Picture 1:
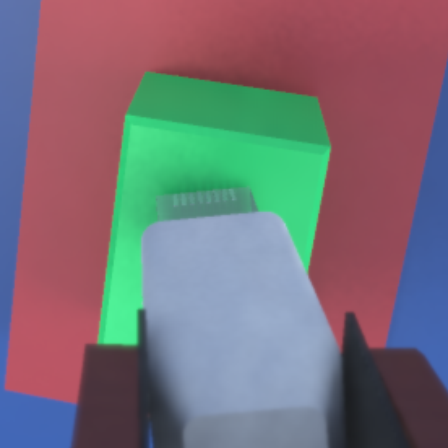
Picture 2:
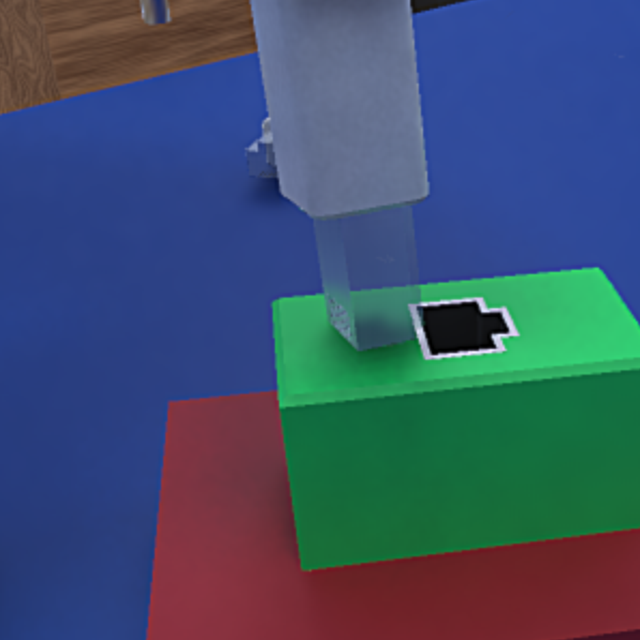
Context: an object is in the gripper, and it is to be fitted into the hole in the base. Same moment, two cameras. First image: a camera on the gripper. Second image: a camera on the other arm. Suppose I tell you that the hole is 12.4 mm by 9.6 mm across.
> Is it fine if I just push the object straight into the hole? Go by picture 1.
No. Tilt the object's back end 7 degrees to the left, pivoting on its tip. Roll it 13 degrees clockwise, as seen from its back end. Shift the object 9.7 mm further from the camera. Then push it straight in.
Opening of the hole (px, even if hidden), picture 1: [200, 282]
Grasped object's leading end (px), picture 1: [204, 215]
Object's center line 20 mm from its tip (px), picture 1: [221, 292]
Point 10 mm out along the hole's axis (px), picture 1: [195, 324]
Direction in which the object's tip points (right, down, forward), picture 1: [0.01, -0.21, 0.98]
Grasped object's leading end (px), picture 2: [370, 331]
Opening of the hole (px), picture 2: [455, 327]
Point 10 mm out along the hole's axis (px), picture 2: [452, 245]
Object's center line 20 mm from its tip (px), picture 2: [347, 150]
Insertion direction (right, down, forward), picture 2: [0.03, 0.83, 0.56]
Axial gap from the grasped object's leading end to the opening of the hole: 0.9 mm
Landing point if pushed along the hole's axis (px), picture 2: [371, 338]
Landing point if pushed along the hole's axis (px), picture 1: [205, 212]
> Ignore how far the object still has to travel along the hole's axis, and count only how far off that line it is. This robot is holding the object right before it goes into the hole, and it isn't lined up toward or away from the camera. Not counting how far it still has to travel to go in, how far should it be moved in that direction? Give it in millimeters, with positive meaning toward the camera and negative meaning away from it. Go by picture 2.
-1.8 mm
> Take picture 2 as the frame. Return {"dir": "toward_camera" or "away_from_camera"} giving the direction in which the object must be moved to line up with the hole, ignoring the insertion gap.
{"dir": "away_from_camera"}
